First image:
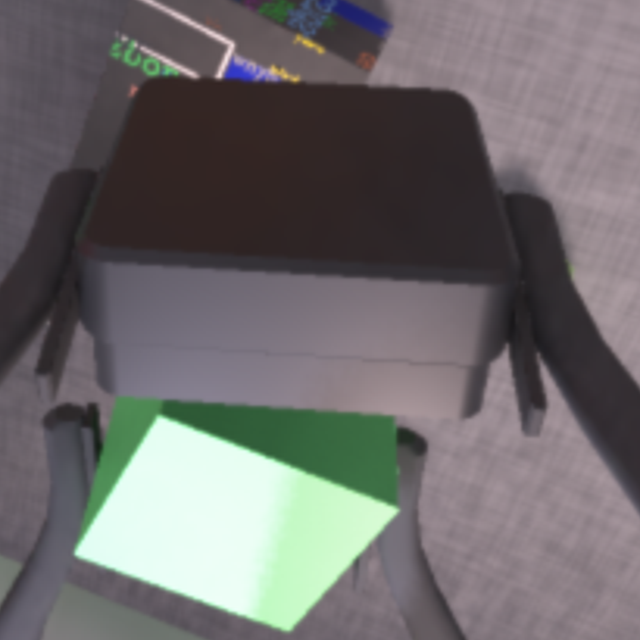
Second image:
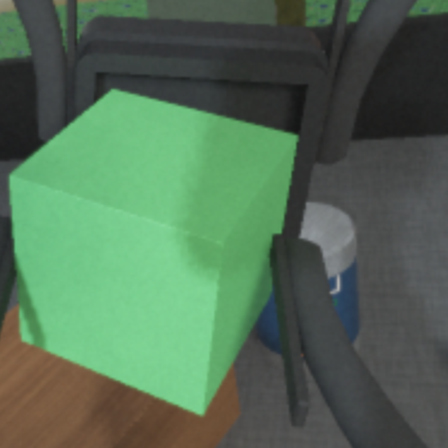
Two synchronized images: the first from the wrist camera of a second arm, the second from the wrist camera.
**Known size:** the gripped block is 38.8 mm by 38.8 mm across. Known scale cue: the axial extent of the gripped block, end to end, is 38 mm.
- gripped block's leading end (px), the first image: (289, 368)
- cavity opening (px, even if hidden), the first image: (292, 291)
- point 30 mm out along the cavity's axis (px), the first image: (284, 435)
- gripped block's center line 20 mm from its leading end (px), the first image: (238, 441)
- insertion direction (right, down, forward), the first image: [0.02, -0.87, -0.49]
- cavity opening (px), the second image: (191, 172)
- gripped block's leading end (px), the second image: (193, 193)
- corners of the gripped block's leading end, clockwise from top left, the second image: (113, 89), (298, 135), (271, 294), (110, 239)
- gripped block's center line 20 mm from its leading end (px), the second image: (151, 244)
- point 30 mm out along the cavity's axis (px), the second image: (193, 244)
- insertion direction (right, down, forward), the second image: [0.09, -0.49, 0.86]
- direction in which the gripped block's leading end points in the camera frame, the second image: [0.49, -0.50, 0.72]
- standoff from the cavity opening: 13.6 mm
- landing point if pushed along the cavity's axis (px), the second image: (192, 164)
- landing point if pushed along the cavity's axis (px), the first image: (293, 299)

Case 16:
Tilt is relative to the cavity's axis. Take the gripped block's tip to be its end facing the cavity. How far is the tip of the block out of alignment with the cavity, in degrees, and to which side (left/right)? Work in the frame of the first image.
24 degrees, right

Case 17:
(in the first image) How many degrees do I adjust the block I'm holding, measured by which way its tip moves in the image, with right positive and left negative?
-24°

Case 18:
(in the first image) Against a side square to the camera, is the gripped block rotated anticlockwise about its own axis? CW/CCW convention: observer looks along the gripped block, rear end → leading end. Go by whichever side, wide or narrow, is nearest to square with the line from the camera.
no

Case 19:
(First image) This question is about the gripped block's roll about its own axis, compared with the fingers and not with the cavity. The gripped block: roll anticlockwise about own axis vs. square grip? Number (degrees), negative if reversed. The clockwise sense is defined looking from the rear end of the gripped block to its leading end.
1

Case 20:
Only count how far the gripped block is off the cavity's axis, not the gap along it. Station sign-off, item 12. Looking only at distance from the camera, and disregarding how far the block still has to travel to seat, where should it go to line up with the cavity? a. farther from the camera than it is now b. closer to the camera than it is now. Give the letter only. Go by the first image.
a

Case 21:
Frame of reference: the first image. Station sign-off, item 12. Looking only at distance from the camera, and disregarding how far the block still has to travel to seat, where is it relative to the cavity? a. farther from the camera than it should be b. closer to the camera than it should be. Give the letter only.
b

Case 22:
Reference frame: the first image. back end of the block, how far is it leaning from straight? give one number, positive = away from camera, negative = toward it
+5°

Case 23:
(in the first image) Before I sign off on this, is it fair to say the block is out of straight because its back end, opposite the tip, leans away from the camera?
Yes

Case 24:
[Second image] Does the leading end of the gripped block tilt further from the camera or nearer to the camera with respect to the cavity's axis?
nearer
